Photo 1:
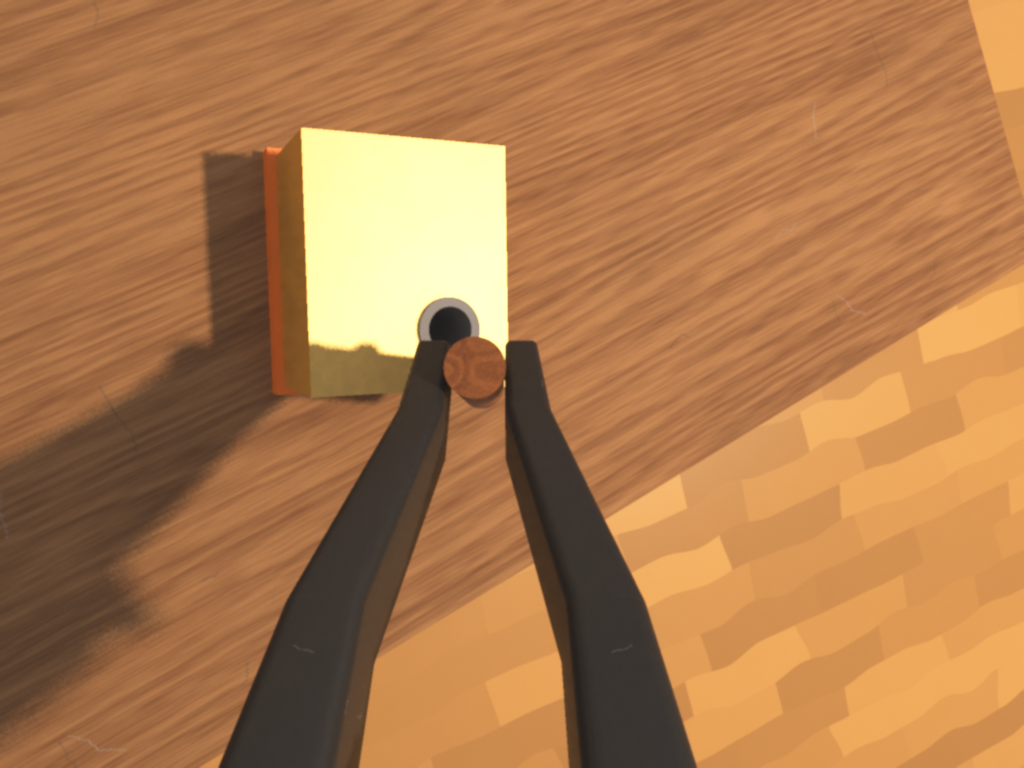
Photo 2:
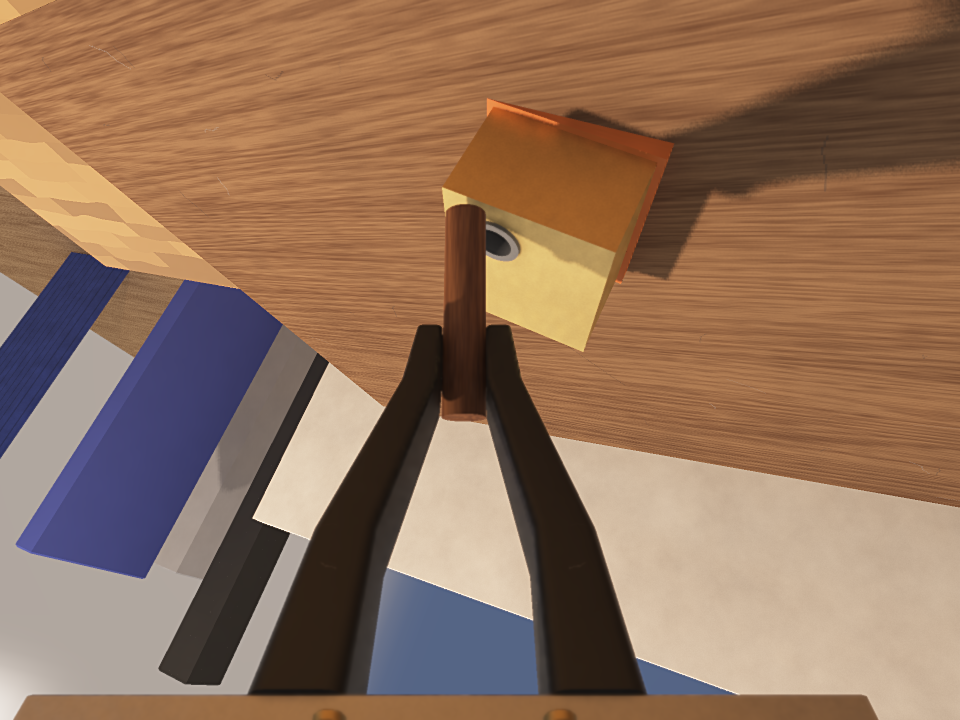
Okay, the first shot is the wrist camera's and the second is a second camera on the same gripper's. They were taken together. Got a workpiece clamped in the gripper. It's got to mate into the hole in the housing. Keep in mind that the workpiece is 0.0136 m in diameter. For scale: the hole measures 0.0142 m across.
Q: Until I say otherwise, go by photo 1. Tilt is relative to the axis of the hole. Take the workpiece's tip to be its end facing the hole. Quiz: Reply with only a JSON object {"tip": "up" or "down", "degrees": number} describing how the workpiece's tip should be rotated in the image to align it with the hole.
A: {"tip": "up", "degrees": 5}
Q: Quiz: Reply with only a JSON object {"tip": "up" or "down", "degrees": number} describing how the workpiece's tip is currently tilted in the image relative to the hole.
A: {"tip": "down", "degrees": 5}
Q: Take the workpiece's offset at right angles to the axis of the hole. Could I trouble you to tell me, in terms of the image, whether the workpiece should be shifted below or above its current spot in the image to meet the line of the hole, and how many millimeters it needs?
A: Above, 16.4 mm
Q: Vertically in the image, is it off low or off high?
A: Low
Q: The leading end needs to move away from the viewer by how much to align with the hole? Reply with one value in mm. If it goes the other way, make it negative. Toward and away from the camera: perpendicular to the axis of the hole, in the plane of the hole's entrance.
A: -10.5
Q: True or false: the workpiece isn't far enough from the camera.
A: False
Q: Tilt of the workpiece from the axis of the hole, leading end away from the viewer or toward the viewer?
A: away
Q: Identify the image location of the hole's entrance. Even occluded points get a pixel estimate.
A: (450, 329)
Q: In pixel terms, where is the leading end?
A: (482, 386)
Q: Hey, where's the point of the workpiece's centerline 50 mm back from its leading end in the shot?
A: (477, 374)
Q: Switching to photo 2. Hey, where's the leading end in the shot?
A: (465, 214)
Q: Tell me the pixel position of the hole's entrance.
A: (493, 243)
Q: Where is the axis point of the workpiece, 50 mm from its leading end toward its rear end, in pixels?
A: (464, 357)
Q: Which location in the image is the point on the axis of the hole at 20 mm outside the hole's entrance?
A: (468, 285)
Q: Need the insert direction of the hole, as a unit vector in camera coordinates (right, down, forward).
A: [0.43, -0.82, 0.37]
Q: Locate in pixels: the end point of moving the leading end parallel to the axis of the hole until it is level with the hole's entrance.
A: (471, 204)
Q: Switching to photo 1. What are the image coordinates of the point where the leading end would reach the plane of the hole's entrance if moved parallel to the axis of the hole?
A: (475, 385)
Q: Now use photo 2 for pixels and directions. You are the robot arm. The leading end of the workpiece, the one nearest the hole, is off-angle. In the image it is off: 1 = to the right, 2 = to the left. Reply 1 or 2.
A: 2
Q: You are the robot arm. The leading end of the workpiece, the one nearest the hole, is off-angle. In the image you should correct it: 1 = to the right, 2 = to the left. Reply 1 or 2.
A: 1
